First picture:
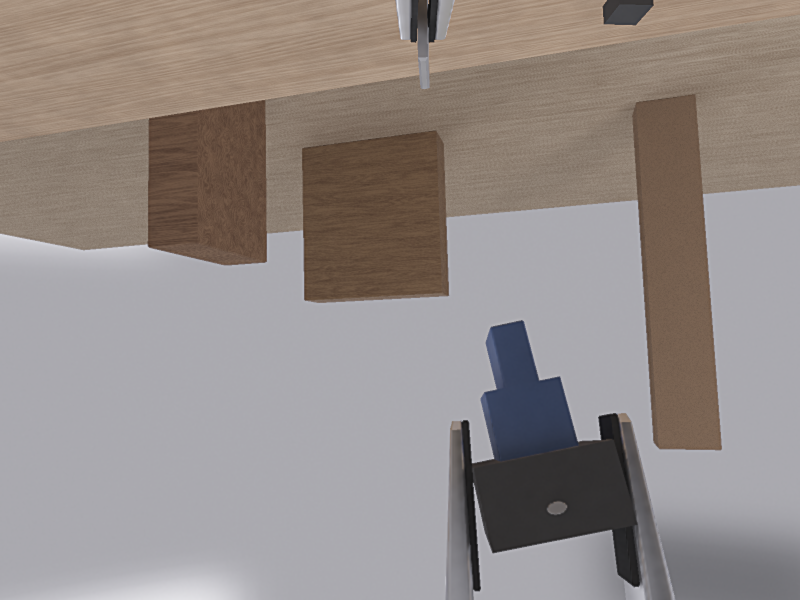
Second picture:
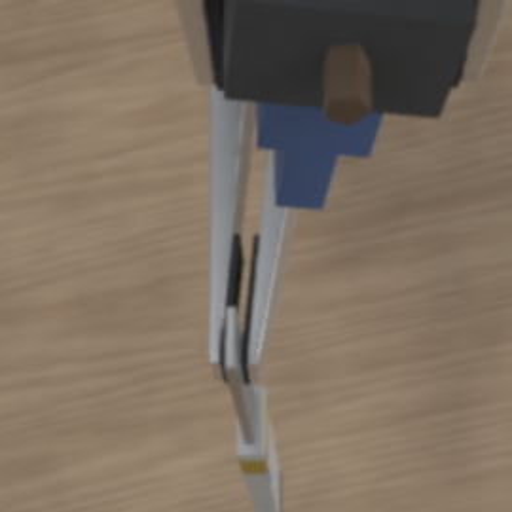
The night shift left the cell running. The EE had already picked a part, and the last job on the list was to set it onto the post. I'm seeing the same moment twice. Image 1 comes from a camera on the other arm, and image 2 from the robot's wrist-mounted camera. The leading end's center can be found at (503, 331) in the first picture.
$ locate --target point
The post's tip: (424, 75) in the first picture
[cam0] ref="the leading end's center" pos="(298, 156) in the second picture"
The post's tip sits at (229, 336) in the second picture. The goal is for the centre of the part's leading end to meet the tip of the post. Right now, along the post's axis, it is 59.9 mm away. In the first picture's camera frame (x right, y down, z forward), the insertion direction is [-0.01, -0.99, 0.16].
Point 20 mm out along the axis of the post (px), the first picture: (425, 157)
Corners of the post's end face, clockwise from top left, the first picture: (420, 61), (425, 61), (427, 88), (422, 88)
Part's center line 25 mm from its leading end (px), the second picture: (329, 22)
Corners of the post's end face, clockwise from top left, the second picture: (227, 308), (232, 308), (232, 364), (226, 364)
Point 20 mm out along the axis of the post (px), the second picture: (218, 289)
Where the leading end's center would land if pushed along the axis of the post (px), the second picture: (310, 333)
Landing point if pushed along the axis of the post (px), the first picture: (492, 71)

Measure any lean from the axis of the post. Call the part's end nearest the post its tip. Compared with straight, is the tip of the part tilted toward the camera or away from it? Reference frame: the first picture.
The tip is tilted 5° away from the camera.

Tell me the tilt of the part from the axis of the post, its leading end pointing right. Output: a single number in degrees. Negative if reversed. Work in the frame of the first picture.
-11

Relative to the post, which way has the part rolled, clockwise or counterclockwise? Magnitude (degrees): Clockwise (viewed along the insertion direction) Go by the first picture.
0°

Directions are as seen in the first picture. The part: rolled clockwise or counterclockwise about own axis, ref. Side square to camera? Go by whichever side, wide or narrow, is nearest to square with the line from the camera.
Clockwise

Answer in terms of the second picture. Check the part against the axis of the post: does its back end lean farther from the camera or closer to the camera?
Farther

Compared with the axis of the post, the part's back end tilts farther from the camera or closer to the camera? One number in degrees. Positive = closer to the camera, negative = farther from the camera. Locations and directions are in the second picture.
-3
